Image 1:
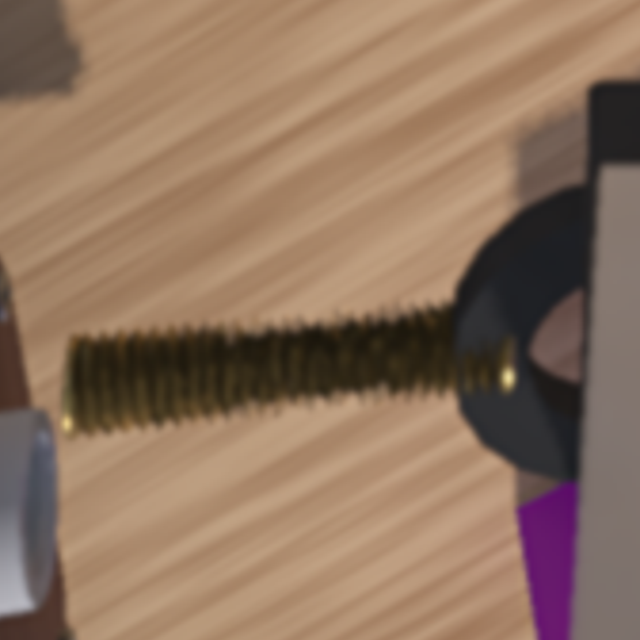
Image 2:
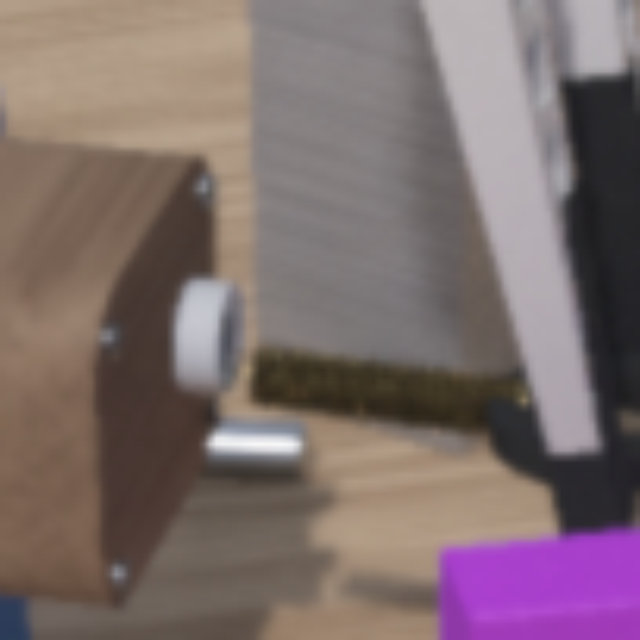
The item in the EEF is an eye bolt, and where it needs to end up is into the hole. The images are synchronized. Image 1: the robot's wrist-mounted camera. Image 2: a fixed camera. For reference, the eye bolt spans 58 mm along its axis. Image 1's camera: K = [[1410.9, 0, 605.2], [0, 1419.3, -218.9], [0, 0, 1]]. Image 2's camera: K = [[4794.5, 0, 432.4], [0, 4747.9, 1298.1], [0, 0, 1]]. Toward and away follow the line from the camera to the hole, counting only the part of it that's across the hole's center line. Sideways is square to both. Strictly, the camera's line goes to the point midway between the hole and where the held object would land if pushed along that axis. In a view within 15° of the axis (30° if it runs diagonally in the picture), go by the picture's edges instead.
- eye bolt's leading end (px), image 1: (69, 386)
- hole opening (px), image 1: (40, 504)
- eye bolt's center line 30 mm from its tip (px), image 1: (455, 347)
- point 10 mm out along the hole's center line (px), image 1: (179, 483)
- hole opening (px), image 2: (231, 339)
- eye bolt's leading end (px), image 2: (255, 375)
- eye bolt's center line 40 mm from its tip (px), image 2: (577, 418)
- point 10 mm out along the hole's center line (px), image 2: (312, 348)
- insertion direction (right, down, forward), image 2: [-0.97, -0.14, 0.18]
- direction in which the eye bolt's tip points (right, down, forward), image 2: [-0.96, -0.17, 0.21]
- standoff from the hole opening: 1.7 mm
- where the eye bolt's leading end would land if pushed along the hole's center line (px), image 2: (241, 373)
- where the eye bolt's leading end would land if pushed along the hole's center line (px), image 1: (46, 389)

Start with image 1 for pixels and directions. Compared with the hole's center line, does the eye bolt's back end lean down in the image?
yes

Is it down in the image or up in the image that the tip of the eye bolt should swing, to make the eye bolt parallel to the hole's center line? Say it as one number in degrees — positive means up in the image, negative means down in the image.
-2

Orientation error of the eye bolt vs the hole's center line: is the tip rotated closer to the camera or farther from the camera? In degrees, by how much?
closer, 2°

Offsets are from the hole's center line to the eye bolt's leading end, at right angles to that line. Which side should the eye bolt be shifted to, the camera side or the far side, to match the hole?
The camera side, 1.6 mm.

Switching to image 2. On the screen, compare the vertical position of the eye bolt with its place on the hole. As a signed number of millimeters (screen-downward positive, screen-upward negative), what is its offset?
+3.9 mm

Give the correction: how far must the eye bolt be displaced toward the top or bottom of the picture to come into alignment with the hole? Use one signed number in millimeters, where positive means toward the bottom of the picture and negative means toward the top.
-3.9 mm
